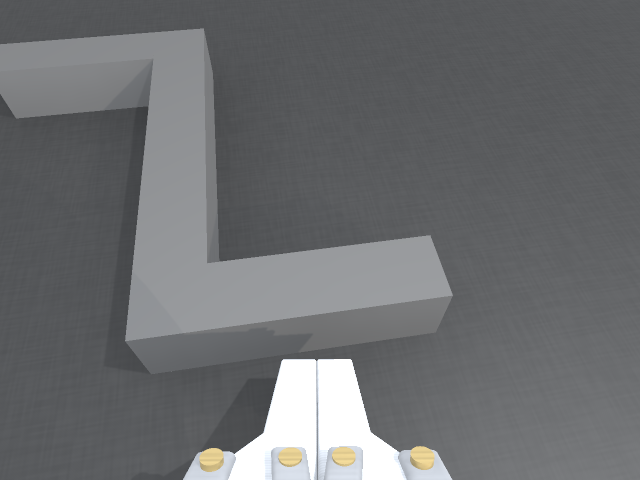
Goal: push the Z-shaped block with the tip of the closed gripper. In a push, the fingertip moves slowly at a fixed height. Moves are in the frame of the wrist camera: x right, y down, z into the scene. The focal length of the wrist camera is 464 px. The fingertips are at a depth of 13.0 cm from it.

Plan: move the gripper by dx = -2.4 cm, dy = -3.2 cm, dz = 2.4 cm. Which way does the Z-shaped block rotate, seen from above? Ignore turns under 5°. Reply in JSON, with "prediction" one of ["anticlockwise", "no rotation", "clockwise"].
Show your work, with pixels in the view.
The push goes from [316, 390] to [245, 271].
In the view, it goes mostly up.
The center of mass is at [182, 165].
The push's line passes through the center of mass.
Pushing up, through the center of mass, slides it with almost no turn.
Answer: {"prediction": "no rotation"}

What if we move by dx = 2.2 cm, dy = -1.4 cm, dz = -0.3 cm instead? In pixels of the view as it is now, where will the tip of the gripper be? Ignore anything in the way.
[397, 343]
